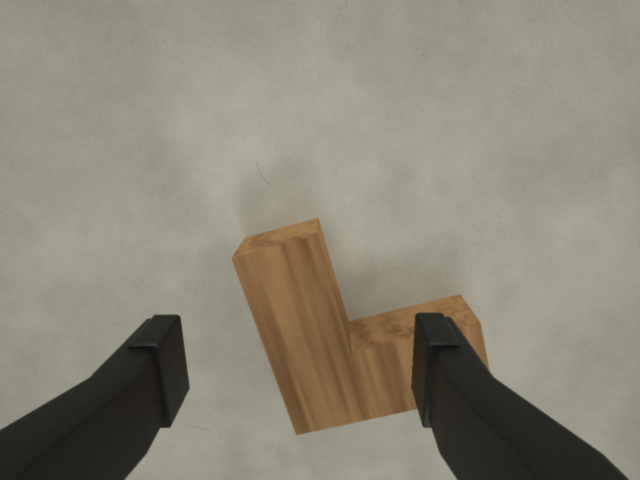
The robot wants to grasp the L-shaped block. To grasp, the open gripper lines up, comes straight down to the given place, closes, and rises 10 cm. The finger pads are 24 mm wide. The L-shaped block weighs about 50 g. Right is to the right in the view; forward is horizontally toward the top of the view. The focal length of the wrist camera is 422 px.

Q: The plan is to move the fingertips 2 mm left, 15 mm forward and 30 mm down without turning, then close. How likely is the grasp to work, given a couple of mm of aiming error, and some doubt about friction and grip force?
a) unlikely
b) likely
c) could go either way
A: b

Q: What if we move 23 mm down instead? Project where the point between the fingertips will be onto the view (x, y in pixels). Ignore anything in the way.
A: (302, 317)

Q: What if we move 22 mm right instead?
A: (371, 353)

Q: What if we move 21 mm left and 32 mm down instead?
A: (247, 305)

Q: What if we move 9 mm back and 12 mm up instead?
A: (296, 403)
